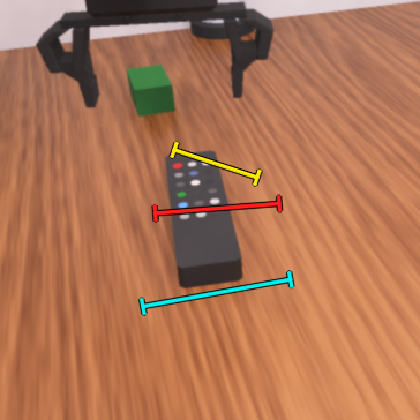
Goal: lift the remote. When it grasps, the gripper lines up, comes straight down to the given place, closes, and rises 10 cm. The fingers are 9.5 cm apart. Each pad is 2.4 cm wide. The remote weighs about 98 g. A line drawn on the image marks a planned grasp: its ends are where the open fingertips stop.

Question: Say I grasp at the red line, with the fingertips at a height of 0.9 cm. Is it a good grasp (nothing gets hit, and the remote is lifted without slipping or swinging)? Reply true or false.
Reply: true
